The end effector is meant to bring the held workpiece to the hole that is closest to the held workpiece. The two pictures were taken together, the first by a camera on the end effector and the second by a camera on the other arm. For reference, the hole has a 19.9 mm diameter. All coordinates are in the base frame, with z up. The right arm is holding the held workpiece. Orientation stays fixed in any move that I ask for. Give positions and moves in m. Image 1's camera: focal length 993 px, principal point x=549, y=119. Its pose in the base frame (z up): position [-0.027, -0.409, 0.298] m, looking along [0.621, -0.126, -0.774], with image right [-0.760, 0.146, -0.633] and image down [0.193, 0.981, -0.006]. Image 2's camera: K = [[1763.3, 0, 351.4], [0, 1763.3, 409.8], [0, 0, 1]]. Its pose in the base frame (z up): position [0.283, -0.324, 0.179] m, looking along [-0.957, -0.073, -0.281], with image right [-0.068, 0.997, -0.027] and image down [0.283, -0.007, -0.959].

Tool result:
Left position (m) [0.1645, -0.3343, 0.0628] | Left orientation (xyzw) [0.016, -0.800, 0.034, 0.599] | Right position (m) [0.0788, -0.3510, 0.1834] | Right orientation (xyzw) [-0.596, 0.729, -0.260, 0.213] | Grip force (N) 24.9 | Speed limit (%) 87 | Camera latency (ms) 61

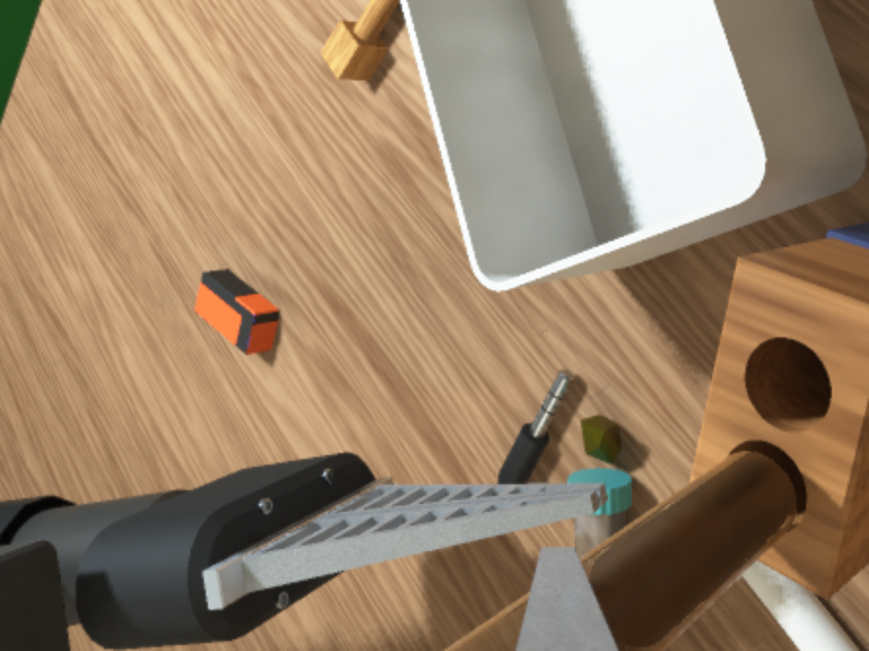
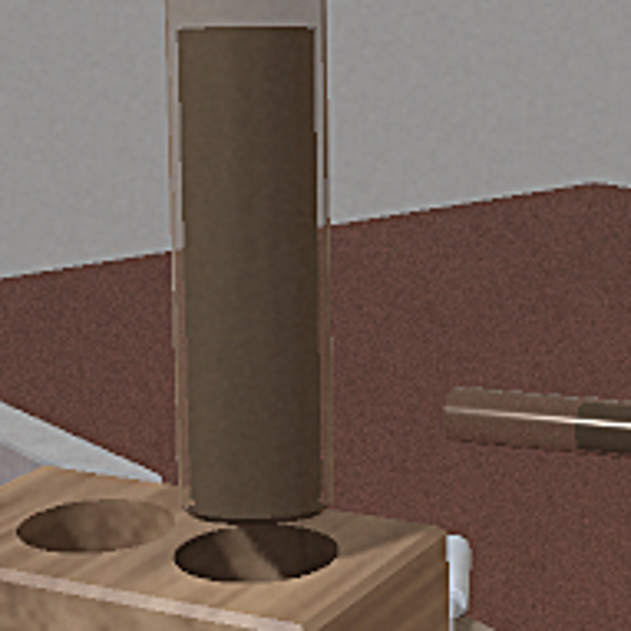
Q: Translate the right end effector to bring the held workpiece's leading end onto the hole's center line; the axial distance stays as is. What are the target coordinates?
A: [0.0796, -0.3511, 0.1834]
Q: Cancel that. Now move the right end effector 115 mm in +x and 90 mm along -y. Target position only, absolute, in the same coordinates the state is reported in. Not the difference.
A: [0.1938, -0.4410, 0.1834]
